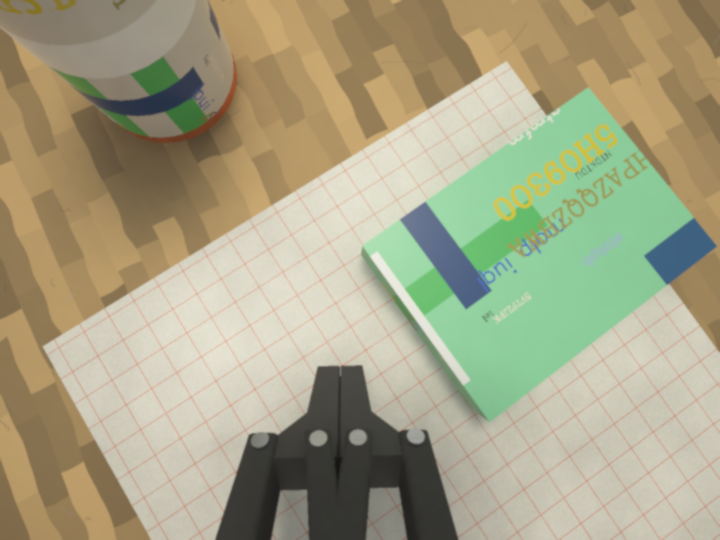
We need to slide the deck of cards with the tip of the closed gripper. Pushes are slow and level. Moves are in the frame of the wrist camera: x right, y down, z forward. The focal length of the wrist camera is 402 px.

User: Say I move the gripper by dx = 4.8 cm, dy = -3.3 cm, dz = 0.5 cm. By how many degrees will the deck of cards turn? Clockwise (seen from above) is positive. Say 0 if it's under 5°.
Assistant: 0

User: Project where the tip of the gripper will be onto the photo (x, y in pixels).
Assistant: (479, 283)

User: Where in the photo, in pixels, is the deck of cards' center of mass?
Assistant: (528, 250)

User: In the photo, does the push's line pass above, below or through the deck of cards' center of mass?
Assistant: Through it

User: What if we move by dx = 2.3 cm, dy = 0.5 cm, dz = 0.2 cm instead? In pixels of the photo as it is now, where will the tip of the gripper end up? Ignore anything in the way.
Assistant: (407, 395)
